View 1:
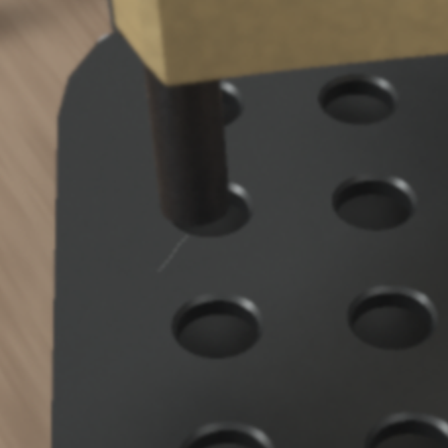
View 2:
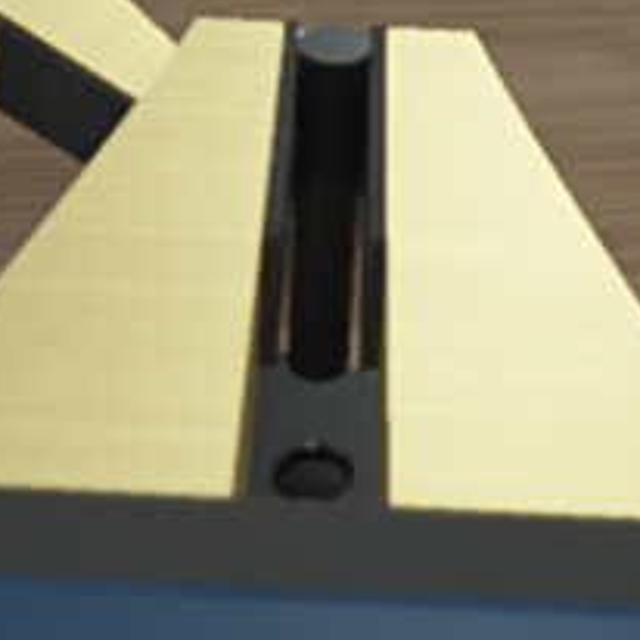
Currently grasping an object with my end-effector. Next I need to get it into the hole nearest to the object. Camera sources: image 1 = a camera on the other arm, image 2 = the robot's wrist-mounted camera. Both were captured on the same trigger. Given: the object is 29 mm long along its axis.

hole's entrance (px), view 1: (217, 325)
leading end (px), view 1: (195, 204)
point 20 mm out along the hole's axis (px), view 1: (208, 120)
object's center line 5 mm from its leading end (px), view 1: (189, 147)
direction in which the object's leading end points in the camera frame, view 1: [0.00, 0.69, 0.72]
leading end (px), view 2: (318, 360)
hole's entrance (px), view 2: (311, 473)
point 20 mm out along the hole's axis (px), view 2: (298, 289)
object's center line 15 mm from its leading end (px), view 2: (325, 210)
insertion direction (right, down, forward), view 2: [0.03, 0.83, 0.55]
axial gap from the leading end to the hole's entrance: 11.8 mm
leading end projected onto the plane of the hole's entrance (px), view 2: (324, 464)
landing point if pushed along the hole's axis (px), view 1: (201, 320)

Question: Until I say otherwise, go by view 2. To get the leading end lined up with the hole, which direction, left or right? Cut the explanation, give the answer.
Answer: left

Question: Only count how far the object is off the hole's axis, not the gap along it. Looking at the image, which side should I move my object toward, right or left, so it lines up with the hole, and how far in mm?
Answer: Left, 1.1 mm

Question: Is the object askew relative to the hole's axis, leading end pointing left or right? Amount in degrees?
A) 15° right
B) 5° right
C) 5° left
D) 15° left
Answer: C

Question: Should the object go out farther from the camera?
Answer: No

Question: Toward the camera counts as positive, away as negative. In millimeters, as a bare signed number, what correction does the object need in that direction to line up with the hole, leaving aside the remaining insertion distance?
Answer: 0.8
